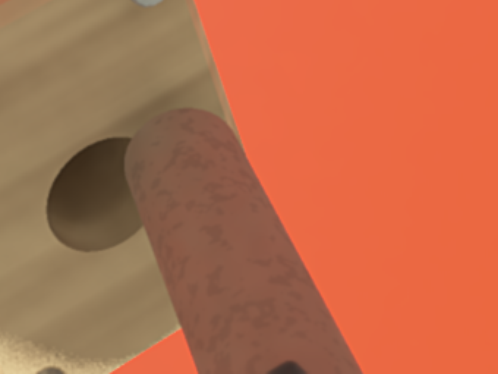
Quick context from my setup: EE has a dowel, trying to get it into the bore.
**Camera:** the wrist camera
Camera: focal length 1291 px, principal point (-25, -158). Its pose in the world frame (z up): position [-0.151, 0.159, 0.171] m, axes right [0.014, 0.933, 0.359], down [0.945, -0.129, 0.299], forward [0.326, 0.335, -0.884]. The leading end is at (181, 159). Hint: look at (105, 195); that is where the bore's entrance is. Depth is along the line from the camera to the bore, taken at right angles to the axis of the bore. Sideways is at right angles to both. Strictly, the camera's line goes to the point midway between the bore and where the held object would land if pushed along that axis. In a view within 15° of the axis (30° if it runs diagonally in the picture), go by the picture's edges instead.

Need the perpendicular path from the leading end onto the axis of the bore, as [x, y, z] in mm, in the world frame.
[5.5, -7.8, 0.0]
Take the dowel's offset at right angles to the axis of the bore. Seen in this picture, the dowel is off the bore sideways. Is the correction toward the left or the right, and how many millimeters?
Toward the left, 9.6 mm
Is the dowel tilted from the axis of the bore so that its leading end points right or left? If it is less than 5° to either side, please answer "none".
Right
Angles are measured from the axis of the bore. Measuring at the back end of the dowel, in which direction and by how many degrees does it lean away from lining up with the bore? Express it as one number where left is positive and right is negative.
+12°
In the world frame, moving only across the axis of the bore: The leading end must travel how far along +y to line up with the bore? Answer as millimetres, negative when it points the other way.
-7.8
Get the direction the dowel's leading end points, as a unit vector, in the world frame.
[0.01, 0.27, -0.96]
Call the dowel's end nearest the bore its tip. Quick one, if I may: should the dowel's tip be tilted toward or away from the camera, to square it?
Toward
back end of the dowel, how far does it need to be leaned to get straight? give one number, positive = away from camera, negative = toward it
+10°
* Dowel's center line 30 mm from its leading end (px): (258, 329)
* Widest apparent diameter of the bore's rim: 130 px
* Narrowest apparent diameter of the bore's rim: 99 px
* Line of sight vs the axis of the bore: 43°
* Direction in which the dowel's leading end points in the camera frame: [-0.09, -0.31, 0.95]
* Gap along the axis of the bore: 4.3 mm
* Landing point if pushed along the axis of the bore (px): (164, 141)
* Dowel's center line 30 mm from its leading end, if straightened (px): (334, 318)
